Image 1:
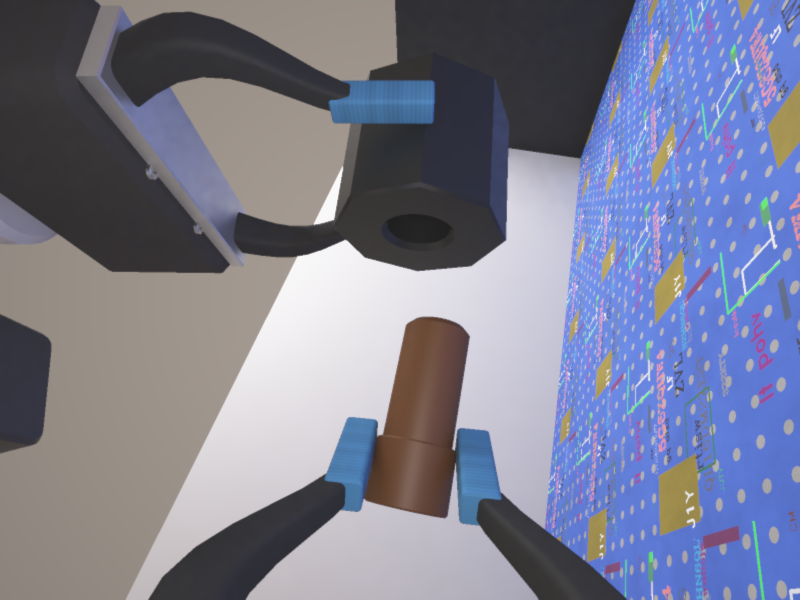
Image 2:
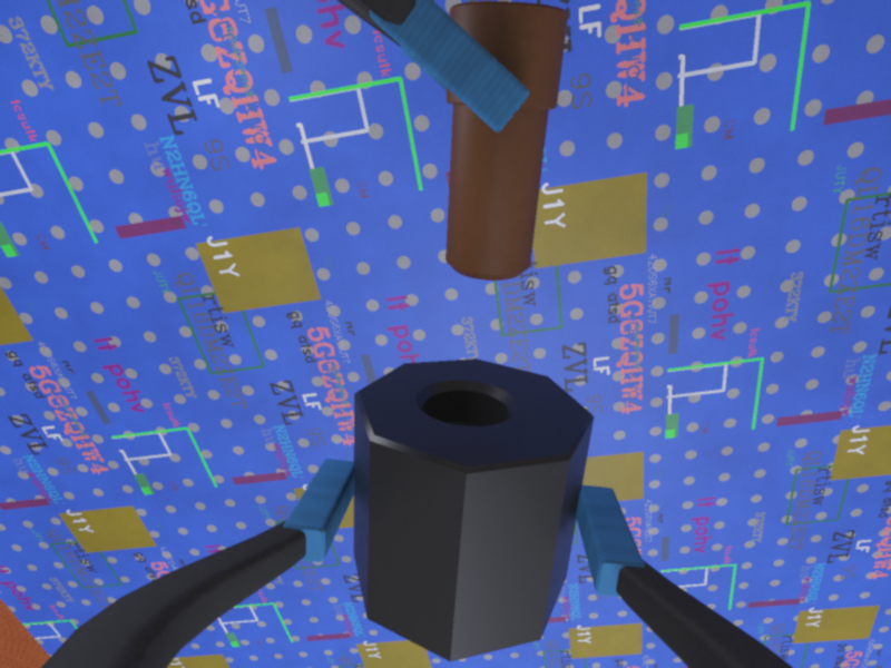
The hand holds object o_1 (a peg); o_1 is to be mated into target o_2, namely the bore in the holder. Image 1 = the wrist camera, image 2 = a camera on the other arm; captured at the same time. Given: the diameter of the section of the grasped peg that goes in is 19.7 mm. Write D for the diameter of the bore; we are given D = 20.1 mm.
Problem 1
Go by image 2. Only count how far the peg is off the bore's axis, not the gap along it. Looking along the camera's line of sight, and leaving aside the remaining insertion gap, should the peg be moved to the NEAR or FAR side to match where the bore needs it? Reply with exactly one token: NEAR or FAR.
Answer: NEAR

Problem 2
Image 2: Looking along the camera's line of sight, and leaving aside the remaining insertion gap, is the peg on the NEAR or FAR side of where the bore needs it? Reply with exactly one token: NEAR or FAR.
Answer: FAR

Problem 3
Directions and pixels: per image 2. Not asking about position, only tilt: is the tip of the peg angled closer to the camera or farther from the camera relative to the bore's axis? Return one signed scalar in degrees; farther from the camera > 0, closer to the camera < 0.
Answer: 5.8

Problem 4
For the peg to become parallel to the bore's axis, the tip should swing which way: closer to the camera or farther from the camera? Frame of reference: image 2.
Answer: closer

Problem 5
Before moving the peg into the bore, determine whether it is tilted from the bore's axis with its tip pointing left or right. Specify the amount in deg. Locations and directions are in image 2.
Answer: 0.4 deg right
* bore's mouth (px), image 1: (417, 233)
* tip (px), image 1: (438, 326)
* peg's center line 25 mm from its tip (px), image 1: (423, 408)
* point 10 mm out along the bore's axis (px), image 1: (415, 261)
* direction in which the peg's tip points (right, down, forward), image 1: [0.20, -0.91, 0.36]
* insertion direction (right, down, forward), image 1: [0.10, -0.93, 0.36]
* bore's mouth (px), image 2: (466, 401)
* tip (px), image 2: (487, 269)
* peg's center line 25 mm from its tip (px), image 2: (496, 156)
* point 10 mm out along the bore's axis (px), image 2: (469, 362)
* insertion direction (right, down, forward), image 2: [-0.06, 0.94, 0.33]
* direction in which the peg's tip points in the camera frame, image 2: [-0.05, 0.90, 0.42]
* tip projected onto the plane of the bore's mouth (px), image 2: (476, 386)
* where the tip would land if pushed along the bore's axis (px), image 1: (445, 239)

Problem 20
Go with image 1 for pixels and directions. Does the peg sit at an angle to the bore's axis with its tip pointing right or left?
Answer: right

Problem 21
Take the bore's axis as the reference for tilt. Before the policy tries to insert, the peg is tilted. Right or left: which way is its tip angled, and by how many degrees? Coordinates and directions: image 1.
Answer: Right, 5.8 degrees
